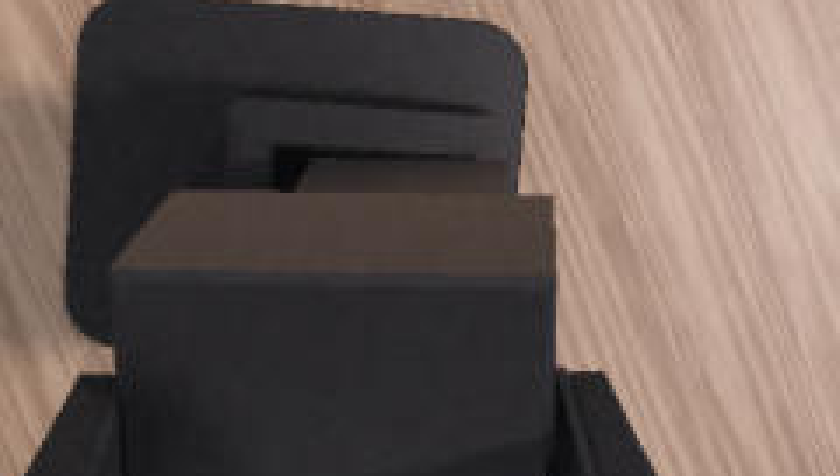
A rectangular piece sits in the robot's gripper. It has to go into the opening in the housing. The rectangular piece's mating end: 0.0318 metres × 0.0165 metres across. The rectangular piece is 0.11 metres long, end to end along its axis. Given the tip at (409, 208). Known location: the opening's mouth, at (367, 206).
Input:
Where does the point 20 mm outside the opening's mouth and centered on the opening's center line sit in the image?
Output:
(370, 219)
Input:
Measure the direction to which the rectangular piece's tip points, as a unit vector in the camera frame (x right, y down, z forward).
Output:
[0.09, -0.29, 0.95]
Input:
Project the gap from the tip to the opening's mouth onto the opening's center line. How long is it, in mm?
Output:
Hard to tell when looking along the axis: about 0 to 29 mm. A look from the side would help.
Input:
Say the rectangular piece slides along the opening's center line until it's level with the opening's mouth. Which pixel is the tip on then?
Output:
(408, 204)
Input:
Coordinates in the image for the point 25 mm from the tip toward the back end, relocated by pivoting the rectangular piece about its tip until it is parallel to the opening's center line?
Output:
(418, 225)
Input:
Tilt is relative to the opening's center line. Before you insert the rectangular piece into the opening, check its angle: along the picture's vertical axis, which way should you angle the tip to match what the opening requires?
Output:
Down
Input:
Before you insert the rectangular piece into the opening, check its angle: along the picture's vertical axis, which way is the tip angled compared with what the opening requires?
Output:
Up
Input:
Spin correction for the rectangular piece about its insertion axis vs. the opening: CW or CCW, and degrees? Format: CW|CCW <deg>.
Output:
CW 5
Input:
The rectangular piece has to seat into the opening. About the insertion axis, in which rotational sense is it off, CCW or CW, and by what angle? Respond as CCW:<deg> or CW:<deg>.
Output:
CCW:5
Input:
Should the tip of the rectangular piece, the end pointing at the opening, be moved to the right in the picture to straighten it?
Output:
No
